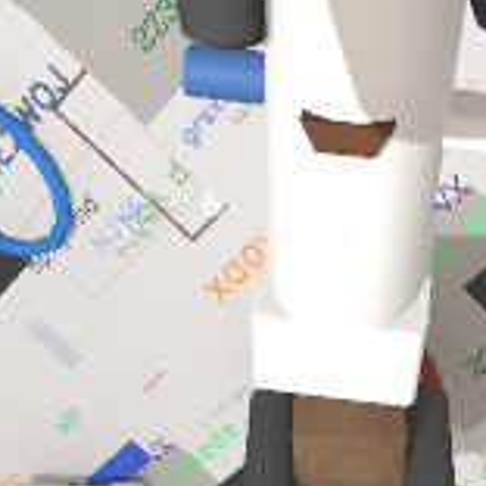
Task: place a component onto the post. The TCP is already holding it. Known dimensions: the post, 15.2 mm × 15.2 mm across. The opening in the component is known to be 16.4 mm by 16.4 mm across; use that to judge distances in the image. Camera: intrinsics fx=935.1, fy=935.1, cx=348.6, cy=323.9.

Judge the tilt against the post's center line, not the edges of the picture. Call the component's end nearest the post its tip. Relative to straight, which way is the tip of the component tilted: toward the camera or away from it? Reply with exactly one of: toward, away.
toward
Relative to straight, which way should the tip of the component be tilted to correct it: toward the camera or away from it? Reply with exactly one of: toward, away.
away
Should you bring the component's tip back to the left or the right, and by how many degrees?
The right, 3°
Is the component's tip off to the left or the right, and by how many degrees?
The left, 3°
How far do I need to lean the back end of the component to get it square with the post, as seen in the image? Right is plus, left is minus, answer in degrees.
-3°
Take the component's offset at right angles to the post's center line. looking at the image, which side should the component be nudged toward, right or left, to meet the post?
right
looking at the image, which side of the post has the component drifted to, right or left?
left
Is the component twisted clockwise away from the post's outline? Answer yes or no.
Yes
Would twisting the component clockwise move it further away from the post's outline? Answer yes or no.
Yes
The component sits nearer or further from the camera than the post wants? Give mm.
Further, 1.8 mm.
